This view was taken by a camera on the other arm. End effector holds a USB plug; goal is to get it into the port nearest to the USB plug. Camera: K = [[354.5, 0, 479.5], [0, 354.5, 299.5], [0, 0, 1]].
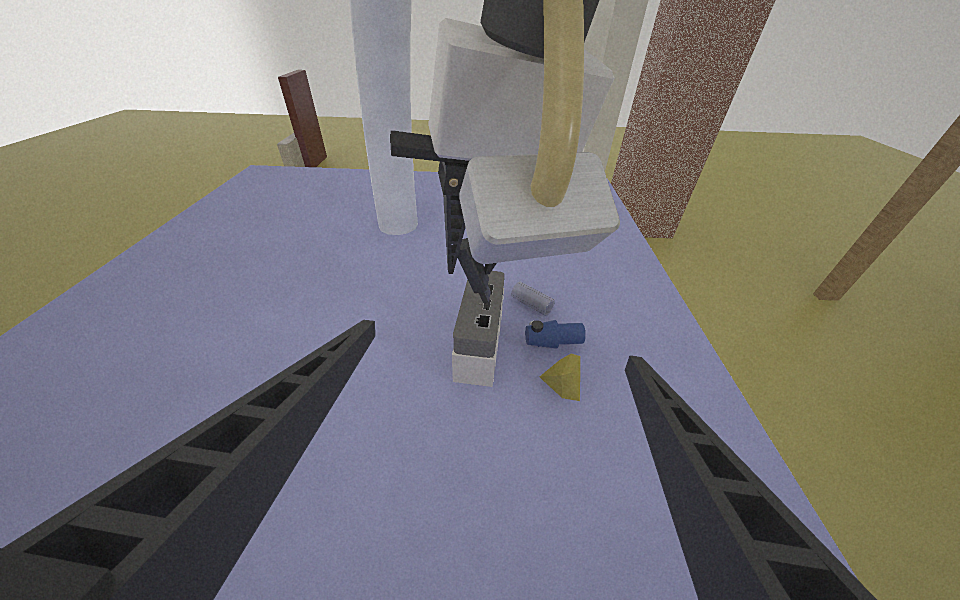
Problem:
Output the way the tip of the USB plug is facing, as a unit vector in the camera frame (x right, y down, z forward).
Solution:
[0.34, 0.74, 0.58]

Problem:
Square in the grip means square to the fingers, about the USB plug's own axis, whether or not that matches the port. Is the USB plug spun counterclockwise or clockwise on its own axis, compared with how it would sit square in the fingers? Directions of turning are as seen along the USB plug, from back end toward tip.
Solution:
Clockwise

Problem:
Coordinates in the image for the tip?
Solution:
[487, 297]

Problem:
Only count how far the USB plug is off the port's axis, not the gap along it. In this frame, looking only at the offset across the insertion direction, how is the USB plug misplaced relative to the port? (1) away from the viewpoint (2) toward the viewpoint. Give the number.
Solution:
2

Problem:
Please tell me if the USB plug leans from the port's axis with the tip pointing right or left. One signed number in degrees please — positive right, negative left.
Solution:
21

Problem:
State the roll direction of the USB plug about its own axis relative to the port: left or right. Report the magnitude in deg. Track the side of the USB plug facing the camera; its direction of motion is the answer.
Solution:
Left, 2°

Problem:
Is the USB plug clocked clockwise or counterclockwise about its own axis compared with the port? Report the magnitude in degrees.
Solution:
Clockwise, 2°

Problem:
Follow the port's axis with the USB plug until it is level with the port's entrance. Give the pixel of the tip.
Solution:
[486, 307]

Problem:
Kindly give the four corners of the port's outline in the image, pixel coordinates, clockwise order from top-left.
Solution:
[484, 299], [491, 299], [489, 310], [482, 309]

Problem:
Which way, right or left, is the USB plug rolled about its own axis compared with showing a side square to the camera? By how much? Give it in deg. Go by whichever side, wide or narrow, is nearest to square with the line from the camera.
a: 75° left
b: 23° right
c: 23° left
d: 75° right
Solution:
c

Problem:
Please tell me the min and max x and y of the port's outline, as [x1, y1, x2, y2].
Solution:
[482, 299, 491, 310]

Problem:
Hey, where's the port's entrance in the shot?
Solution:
[487, 304]
